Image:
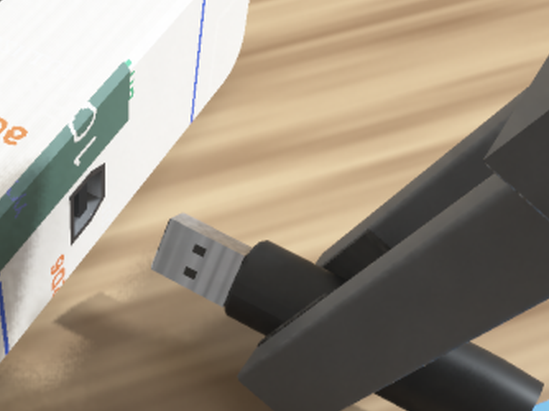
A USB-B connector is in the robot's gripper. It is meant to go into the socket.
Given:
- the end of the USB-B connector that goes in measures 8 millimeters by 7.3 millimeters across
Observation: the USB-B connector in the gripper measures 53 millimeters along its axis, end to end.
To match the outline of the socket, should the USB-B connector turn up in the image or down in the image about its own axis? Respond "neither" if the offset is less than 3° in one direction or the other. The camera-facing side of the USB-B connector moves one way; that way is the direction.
down
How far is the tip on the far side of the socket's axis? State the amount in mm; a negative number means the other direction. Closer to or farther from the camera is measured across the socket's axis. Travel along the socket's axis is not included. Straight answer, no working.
-0.1
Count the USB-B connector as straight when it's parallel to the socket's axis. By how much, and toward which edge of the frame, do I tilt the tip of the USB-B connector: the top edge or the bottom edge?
3° toward the bottom edge
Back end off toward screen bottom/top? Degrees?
Toward screen bottom, 3°
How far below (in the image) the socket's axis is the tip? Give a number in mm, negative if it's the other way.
0.0
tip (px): (169, 238)
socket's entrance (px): (87, 200)
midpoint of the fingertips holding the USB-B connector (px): (310, 340)
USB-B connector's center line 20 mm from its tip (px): (295, 302)
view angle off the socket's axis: 69°
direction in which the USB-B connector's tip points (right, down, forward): [-0.84, -0.48, 0.27]
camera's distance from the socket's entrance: 15.0 cm
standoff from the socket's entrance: 13.6 mm
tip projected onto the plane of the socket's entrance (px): (87, 201)
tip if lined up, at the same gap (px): (169, 237)
